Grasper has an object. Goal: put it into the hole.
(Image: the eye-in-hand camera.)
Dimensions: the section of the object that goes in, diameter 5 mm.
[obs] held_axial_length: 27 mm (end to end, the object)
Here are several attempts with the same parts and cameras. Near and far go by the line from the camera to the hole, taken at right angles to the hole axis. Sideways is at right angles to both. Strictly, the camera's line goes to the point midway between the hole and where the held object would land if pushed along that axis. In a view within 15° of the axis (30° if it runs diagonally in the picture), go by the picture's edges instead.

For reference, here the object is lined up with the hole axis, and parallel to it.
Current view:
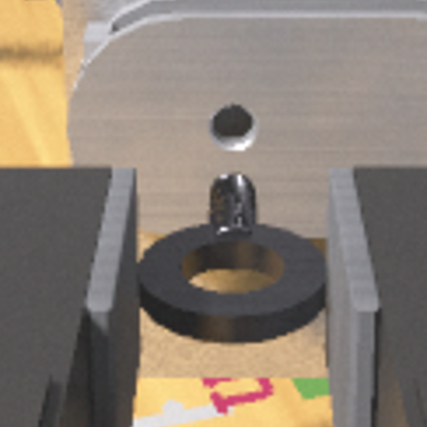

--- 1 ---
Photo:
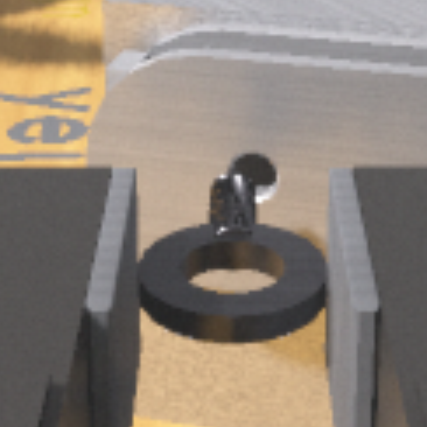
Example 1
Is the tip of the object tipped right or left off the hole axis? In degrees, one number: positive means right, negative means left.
-13

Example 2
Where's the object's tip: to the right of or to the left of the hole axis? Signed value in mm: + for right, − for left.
-1.0

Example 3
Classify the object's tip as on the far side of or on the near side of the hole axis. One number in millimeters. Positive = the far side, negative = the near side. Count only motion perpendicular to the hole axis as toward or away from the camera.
-0.5
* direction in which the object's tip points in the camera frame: [0.00, -0.31, 0.95]
